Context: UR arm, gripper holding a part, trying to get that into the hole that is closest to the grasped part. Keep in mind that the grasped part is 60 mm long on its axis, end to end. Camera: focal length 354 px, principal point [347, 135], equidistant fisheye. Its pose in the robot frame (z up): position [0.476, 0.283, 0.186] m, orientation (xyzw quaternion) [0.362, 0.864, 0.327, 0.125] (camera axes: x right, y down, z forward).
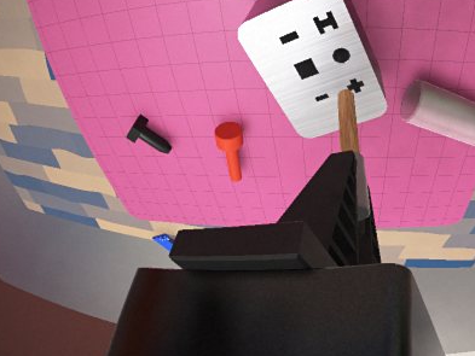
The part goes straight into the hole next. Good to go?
Not yet. Move the part 1.5 mm to the left and 3.7 mm toward the viewer. Then slide it straight in.

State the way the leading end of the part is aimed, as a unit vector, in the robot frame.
[0.00, -0.04, -1.00]

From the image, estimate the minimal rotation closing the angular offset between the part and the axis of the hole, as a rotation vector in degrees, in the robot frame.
[2, 0, 0]

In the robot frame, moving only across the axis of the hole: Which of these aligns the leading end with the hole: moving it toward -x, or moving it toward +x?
-x

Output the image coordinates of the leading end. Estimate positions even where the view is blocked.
[345, 94]

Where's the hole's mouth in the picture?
[341, 55]

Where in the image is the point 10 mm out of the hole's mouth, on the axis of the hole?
[341, 66]

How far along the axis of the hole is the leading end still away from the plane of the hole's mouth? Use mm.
27.9 mm

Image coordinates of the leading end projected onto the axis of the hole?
[341, 87]

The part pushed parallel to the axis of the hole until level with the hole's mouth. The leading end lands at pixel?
[344, 62]

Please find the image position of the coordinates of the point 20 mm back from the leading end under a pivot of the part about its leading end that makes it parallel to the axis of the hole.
[346, 124]
